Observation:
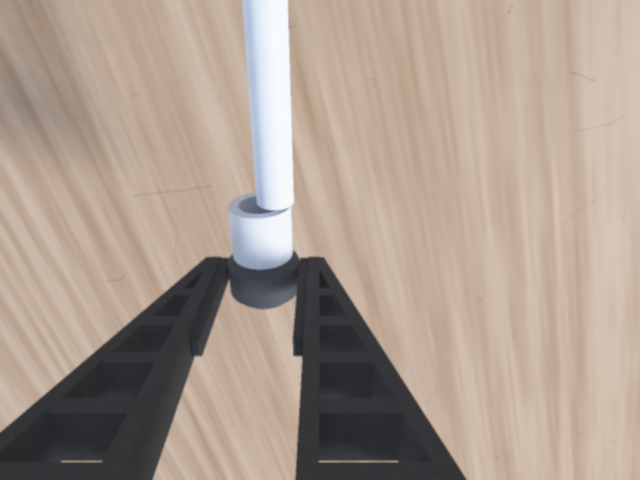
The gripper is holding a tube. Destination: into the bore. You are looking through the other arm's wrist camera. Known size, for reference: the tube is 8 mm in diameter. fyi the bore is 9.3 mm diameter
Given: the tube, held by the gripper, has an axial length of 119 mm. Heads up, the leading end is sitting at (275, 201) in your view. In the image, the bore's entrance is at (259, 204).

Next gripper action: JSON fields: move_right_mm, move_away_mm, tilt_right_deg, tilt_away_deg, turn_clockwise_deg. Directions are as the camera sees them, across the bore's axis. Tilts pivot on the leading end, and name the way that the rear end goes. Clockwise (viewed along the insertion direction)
{"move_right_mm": -3.4, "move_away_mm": 0.5, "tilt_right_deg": 0, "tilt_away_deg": 0, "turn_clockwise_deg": 0}
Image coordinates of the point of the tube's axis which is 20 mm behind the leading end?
(270, 110)
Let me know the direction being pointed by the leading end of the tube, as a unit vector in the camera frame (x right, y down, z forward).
[0.00, 0.87, 0.49]
